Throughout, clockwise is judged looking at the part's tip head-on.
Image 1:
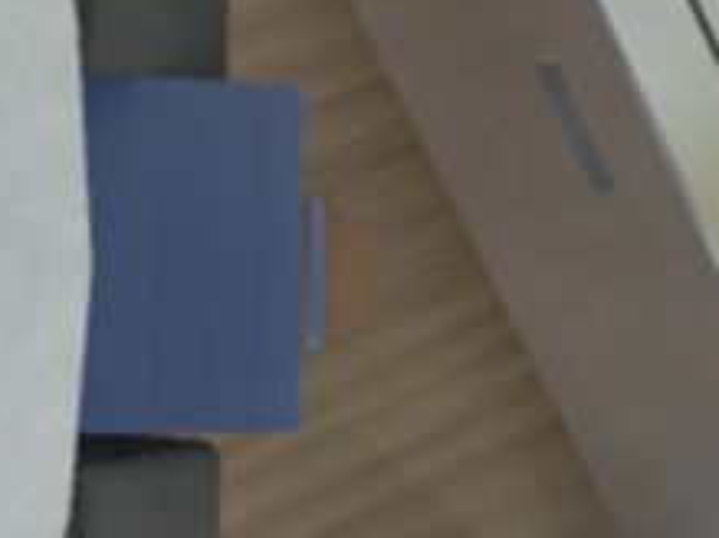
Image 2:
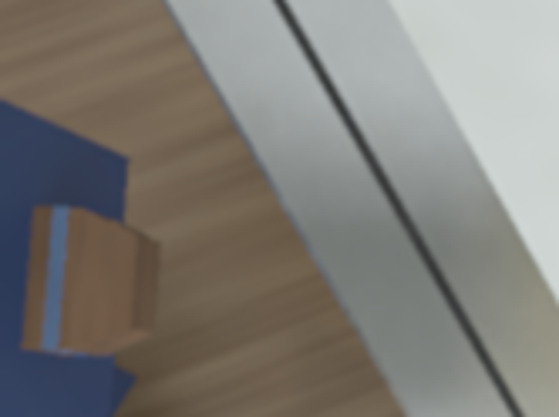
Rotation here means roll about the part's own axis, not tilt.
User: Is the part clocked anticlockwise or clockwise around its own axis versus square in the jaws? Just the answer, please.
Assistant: Clockwise
